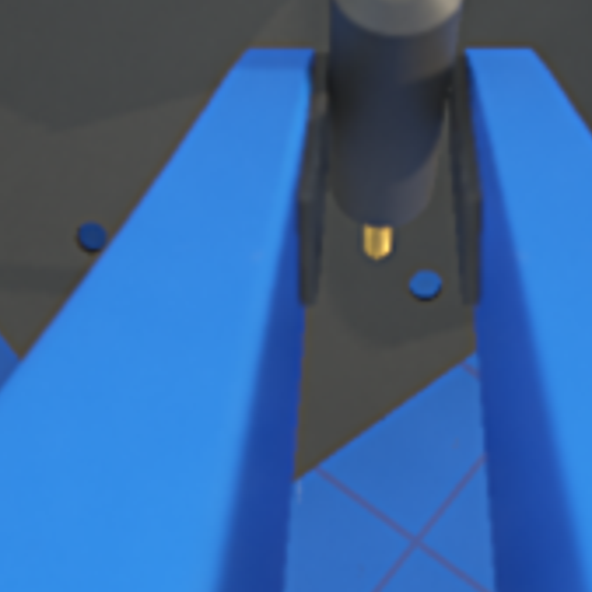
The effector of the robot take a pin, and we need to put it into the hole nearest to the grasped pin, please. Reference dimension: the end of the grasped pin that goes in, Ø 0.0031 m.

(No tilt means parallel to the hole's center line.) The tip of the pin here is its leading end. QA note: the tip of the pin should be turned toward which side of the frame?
Right

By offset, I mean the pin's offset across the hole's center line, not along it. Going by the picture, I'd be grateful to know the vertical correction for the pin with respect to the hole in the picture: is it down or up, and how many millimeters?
Down, 6.8 mm

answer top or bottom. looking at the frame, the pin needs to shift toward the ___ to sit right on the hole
bottom

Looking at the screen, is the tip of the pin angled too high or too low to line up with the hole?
Too low

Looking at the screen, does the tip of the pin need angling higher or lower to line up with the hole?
Higher

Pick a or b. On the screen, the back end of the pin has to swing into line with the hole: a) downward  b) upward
a

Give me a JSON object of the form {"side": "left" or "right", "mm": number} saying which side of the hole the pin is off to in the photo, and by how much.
{"side": "left", "mm": 6.7}
